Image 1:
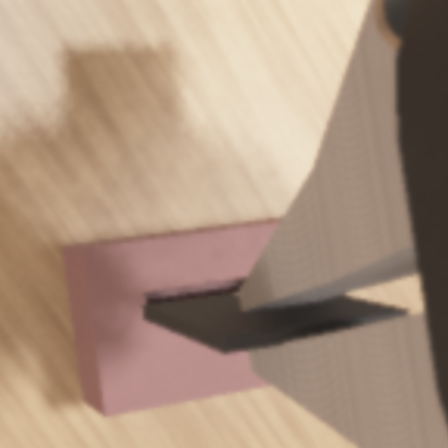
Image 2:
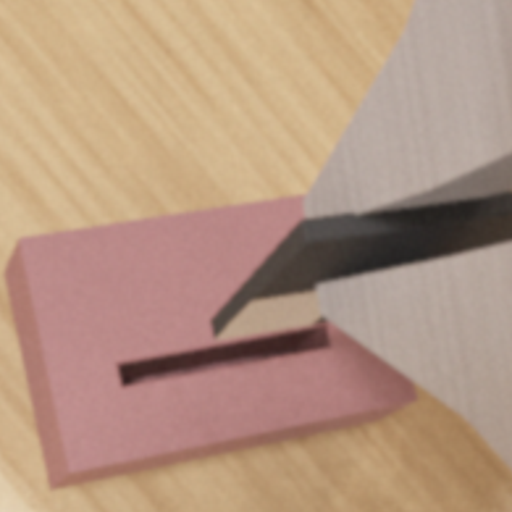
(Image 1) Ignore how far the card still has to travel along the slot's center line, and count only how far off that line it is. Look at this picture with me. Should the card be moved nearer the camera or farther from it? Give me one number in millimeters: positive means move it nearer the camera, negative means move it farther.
-5.7 mm
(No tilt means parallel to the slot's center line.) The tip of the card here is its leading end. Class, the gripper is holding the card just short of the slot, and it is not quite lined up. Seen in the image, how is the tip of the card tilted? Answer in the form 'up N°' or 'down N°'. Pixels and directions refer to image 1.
up 2°
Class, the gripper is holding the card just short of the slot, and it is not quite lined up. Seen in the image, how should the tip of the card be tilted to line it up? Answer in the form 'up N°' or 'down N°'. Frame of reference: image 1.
down 2°
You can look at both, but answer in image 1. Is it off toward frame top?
No
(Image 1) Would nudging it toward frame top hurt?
No
